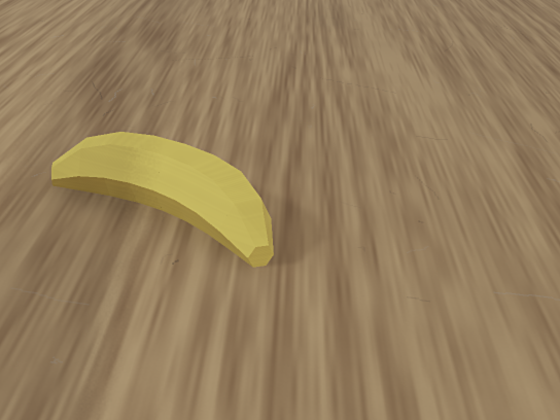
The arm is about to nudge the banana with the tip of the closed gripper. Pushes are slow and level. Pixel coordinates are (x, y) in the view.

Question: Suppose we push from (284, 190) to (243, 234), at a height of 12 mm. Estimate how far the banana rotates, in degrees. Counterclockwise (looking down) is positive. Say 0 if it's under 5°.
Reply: -25
